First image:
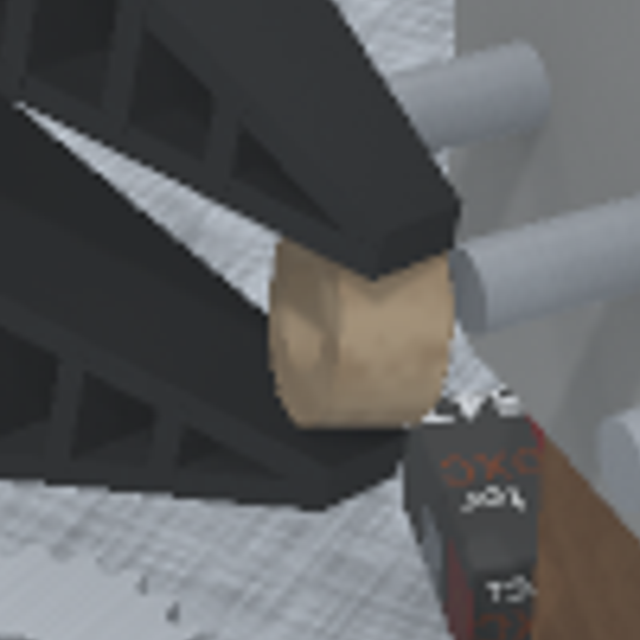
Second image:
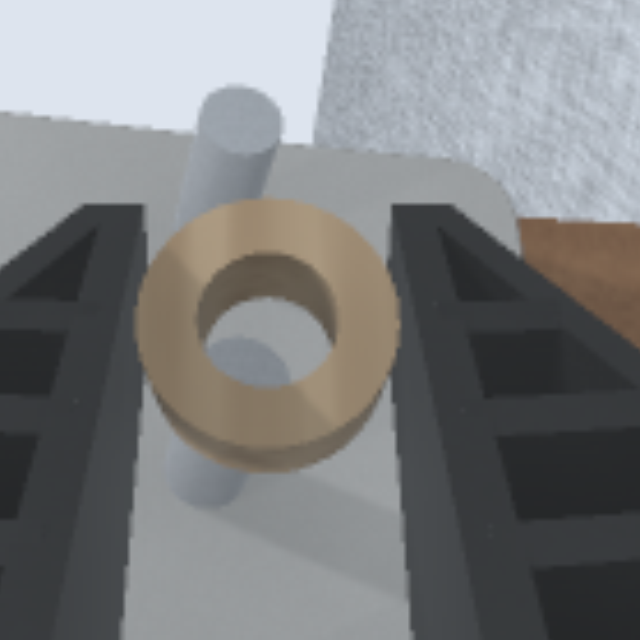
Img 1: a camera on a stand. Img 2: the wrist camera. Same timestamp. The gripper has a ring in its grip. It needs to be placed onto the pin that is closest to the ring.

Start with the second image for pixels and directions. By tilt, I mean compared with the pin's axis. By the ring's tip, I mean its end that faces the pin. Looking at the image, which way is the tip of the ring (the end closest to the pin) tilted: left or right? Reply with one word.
right
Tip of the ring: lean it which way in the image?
Left
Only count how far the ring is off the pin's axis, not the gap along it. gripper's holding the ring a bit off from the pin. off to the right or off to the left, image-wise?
to the right
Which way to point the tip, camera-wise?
Toward the camera.
